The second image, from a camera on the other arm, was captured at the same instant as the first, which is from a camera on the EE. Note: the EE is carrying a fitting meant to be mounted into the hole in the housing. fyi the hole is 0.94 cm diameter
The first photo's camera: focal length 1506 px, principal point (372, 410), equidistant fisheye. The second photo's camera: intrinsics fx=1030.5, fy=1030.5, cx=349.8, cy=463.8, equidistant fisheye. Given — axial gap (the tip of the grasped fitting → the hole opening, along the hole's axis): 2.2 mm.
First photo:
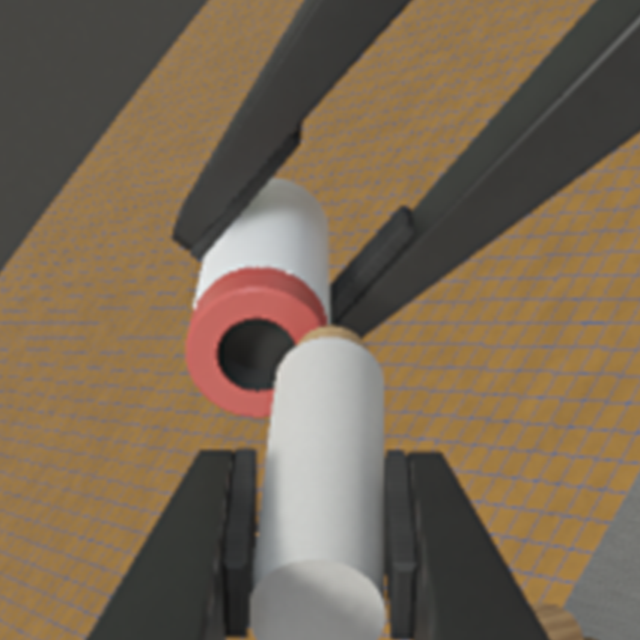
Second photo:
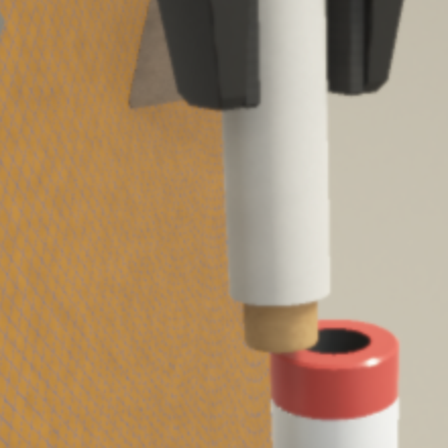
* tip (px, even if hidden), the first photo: (331, 359)
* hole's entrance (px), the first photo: (256, 355)
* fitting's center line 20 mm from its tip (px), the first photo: (326, 451)
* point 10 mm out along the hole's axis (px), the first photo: (252, 393)
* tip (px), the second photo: (281, 341)
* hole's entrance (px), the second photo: (334, 340)
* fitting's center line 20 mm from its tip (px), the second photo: (276, 177)
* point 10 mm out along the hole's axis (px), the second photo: (334, 265)
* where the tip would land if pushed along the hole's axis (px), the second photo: (281, 358)
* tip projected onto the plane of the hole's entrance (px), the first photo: (331, 351)
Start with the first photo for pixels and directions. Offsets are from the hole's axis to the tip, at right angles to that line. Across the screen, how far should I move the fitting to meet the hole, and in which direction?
9 mm to the left
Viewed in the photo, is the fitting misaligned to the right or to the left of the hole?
Right
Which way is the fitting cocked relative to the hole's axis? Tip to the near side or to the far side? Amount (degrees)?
3° to the near side
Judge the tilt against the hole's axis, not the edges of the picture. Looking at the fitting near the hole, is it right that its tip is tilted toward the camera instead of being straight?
Yes
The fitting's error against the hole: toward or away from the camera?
Toward
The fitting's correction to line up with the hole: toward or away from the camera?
Away
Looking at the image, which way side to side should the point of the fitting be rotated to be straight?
Left
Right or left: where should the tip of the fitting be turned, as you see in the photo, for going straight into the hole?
left
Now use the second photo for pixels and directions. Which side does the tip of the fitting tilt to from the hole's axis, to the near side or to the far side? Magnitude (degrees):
4° to the near side
